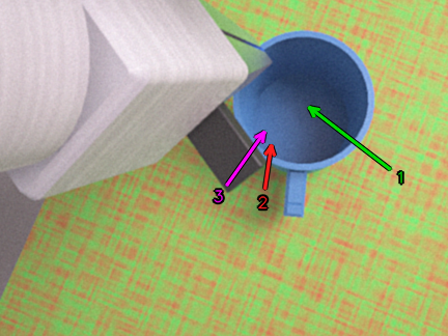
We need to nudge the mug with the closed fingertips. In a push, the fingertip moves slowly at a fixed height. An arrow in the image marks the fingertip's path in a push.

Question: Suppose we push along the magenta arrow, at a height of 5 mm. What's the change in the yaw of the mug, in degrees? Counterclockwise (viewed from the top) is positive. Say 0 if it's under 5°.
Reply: -10
